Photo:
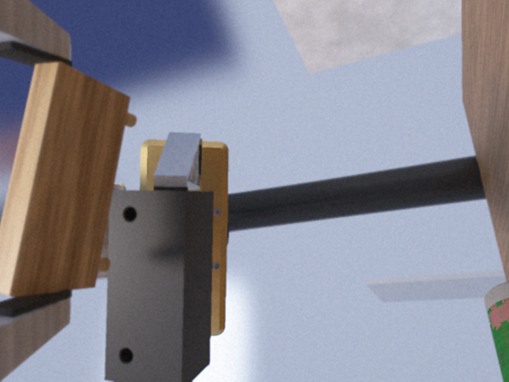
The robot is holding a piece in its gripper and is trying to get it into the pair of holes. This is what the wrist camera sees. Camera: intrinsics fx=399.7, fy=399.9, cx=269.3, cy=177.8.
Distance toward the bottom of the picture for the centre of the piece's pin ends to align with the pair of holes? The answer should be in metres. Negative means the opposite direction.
+0.0281
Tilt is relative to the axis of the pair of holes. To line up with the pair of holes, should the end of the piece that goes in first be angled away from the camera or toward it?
away
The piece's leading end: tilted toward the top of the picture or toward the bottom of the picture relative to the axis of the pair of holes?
Down
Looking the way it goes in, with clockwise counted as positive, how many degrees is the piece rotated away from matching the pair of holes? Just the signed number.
+5
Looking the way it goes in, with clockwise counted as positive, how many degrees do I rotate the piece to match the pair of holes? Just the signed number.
-5
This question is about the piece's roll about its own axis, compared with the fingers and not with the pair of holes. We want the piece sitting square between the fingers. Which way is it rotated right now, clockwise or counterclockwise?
Right now it's rotated clockwise, by 5°.
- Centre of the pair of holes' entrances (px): [128, 284]
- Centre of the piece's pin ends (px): [119, 191]
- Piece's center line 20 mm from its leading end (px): [63, 181]
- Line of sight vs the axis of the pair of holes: 37 degrees
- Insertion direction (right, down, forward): [0.27, 0.04, 0.96]
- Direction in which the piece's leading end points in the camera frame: [0.37, 0.16, 0.91]
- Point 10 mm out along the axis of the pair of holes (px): [106, 292]
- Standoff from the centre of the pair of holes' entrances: 0.0051 m
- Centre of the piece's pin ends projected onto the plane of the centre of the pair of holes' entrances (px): [130, 191]
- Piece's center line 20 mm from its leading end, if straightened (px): [69, 190]
